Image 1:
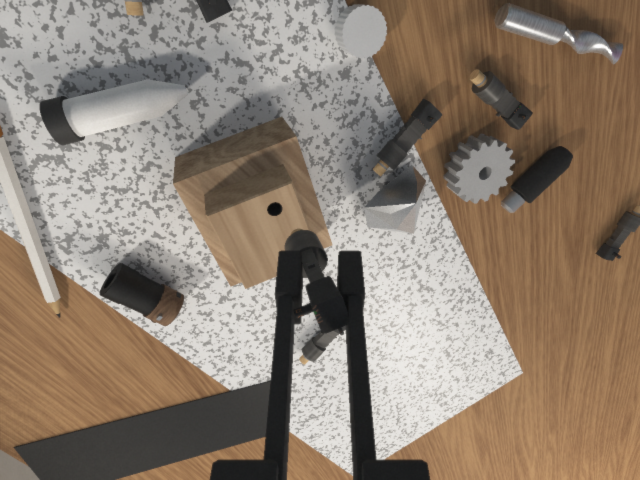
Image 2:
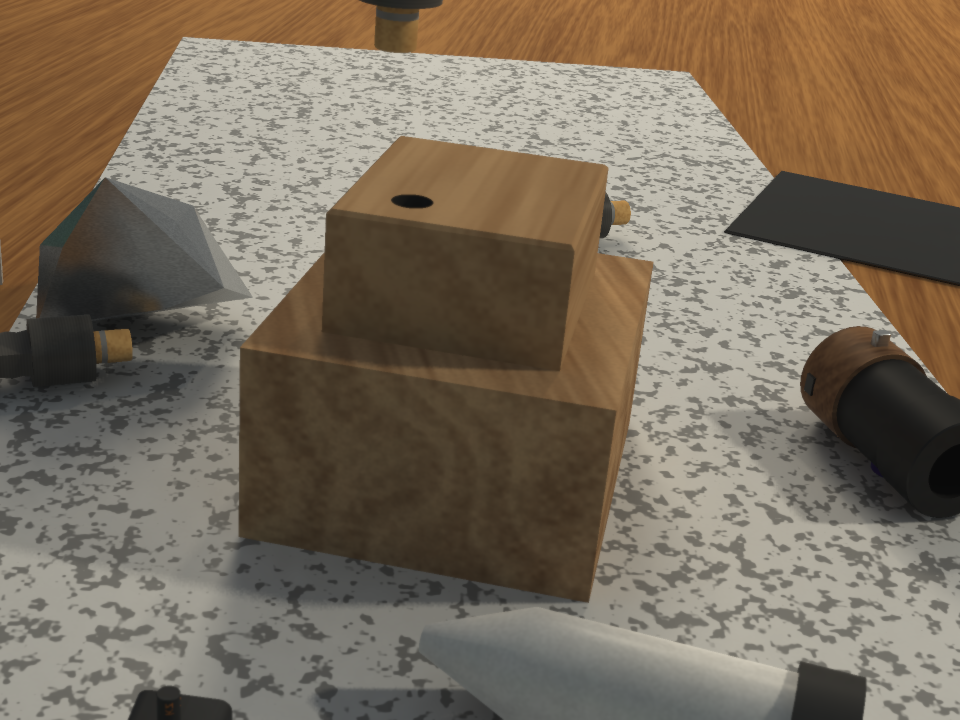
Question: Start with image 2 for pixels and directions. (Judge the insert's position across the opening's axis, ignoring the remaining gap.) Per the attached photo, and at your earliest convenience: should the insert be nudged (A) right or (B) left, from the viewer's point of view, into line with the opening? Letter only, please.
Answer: A

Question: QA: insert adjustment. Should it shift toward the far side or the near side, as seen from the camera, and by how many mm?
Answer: Near side, 3.0 mm
